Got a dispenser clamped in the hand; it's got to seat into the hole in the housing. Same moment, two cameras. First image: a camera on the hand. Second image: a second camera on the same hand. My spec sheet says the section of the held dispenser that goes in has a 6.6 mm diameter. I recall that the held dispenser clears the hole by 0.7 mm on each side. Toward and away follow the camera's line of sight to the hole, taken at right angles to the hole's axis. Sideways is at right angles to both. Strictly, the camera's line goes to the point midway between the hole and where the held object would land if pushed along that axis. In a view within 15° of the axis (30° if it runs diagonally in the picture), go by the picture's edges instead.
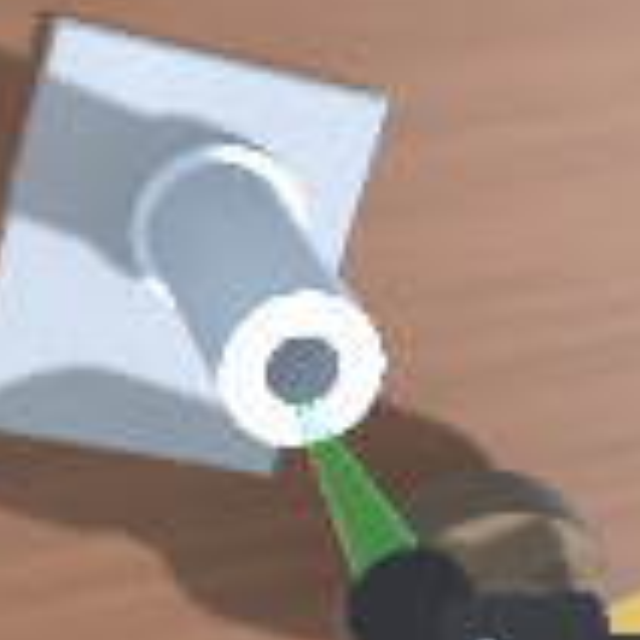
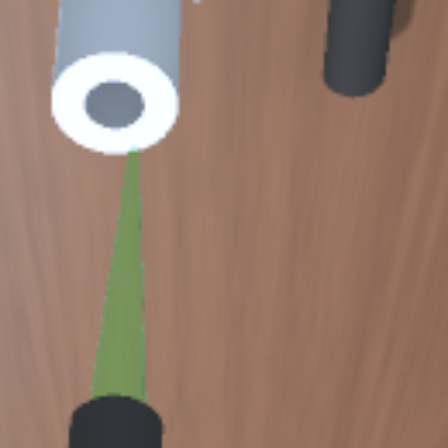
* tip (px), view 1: (294, 392)
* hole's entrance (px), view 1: (302, 370)
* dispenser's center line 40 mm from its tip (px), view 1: (403, 592)
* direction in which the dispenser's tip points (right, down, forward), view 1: [-0.32, -0.42, 0.85]
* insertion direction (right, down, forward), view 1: [-0.33, -0.41, 0.85]
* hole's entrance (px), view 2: (114, 105)
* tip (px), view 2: (133, 150)
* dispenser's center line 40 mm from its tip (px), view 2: (117, 409)
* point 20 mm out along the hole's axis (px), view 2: (107, 220)
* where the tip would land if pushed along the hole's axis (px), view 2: (137, 86)
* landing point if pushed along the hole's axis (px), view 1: (269, 347)
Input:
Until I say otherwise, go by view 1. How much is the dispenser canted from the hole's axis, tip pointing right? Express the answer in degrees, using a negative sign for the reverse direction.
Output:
1
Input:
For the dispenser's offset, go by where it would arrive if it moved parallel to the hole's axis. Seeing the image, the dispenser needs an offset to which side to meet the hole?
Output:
The right
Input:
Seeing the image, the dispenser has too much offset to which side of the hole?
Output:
The left
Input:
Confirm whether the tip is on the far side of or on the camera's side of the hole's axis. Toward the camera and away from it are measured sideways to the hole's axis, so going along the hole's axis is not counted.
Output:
camera's side
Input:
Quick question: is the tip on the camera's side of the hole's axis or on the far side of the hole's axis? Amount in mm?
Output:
camera's side, 4.1 mm
